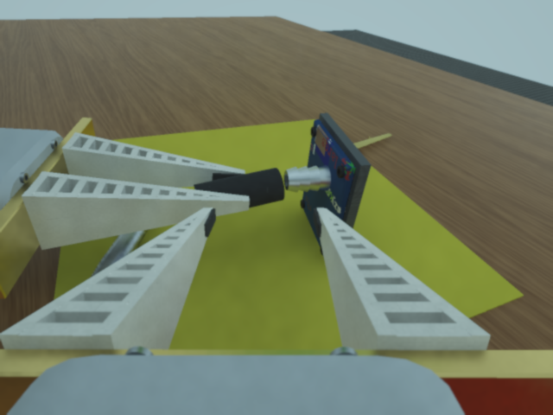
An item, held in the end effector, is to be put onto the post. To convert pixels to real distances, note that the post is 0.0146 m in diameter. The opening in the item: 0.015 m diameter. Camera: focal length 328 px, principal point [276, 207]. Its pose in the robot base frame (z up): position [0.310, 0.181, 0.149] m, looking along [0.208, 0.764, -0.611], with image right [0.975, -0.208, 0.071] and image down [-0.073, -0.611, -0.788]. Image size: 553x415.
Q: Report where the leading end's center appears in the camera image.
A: [279, 183]
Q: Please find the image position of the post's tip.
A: [286, 180]
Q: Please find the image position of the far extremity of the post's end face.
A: [283, 180]
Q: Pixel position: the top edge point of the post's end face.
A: [285, 170]
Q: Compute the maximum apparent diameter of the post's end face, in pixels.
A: 20 px
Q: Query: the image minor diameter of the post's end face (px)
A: 5 px
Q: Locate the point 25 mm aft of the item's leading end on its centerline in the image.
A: [237, 193]
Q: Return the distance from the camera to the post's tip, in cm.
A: 18.5 cm
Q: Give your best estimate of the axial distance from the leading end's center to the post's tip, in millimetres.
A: 2.3 mm
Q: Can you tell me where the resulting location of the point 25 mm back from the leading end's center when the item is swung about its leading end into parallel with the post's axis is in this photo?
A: [236, 186]
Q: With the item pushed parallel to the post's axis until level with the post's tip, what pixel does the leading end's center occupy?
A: [283, 183]
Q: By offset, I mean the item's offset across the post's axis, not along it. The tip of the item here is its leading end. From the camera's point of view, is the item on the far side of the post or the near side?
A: The far side
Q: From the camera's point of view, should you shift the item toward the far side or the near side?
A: The near side
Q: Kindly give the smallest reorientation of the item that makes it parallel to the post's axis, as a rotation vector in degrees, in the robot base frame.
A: [0, 6, -6]
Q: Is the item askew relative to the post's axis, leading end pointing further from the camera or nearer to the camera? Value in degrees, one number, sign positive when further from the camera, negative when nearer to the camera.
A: 2
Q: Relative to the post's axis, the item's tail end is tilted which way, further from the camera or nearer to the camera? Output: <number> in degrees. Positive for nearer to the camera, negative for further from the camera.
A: 2
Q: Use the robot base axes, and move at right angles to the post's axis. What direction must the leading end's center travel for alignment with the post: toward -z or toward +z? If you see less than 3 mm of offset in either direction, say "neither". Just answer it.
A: +z
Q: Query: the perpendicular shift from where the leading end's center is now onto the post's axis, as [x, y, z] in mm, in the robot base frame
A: [0.0, -5.5, 6.0]
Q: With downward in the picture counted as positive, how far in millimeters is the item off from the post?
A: +1.8 mm
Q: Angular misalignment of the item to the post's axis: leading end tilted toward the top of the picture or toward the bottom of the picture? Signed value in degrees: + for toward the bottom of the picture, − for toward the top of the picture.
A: -9
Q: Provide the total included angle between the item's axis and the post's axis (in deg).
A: 9 deg
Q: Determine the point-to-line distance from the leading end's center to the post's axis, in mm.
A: 8.1 mm
